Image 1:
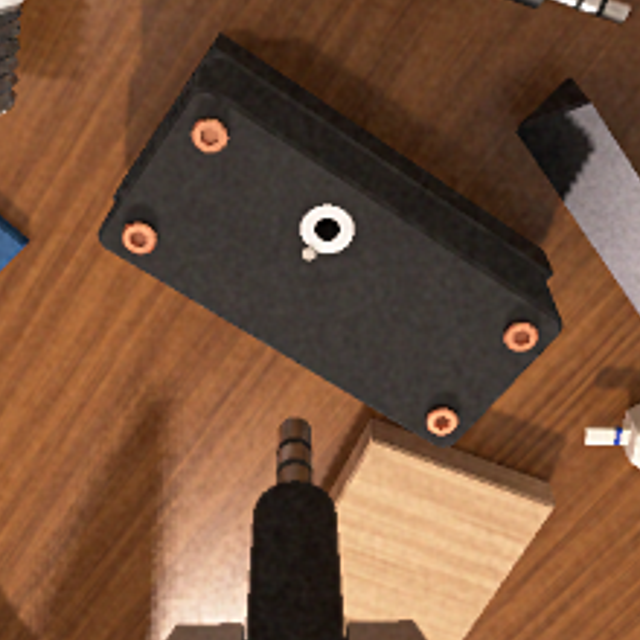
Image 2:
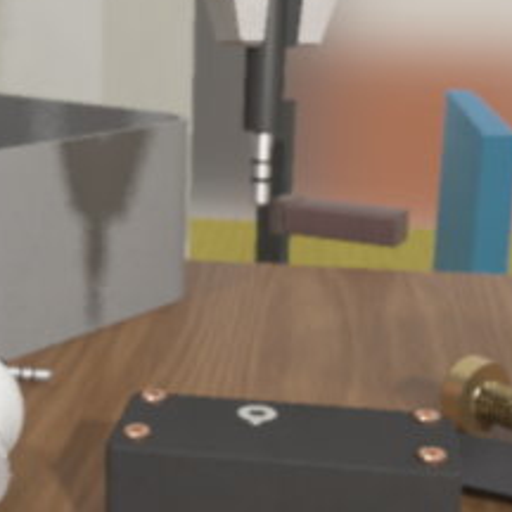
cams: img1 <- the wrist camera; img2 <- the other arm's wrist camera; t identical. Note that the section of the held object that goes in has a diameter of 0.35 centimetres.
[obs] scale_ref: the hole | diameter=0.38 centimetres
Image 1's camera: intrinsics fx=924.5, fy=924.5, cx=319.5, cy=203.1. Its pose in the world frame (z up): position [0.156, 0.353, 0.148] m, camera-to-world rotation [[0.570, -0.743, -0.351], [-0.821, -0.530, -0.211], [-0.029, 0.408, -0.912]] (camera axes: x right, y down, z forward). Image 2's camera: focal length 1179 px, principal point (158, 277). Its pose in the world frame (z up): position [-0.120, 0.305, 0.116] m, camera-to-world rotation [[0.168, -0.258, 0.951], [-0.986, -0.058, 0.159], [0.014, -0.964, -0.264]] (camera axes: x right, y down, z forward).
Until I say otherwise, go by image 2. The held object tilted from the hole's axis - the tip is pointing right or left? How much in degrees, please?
0°
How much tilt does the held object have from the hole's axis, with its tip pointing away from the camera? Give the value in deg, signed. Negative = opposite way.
-6
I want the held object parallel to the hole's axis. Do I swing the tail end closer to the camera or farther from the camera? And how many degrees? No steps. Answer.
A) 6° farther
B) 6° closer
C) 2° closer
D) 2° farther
B
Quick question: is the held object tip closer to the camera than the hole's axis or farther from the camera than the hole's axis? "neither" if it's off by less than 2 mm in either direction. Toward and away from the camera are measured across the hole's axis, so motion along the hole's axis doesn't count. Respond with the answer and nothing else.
Closer
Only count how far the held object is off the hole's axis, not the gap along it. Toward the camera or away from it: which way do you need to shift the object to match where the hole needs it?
Away
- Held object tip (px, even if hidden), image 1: (294, 428)
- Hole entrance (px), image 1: (327, 229)
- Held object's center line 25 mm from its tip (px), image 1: (295, 606)
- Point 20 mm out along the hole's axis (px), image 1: (323, 297)
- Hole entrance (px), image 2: (257, 413)
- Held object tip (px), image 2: (259, 204)
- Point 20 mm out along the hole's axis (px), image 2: (260, 320)
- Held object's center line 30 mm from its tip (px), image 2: (265, 45)
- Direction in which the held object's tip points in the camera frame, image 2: [-0.03, 0.99, 0.16]
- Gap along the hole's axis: 44.2 mm
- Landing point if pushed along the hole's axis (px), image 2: (251, 418)
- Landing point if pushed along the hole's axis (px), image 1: (310, 239)
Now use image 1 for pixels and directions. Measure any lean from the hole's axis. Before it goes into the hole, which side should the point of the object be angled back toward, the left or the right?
It should be angled back toward the right.
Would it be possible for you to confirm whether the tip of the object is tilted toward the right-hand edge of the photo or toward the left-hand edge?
It is tilted toward the left-hand edge.
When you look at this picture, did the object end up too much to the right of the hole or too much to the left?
left
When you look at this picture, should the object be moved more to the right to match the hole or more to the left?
right
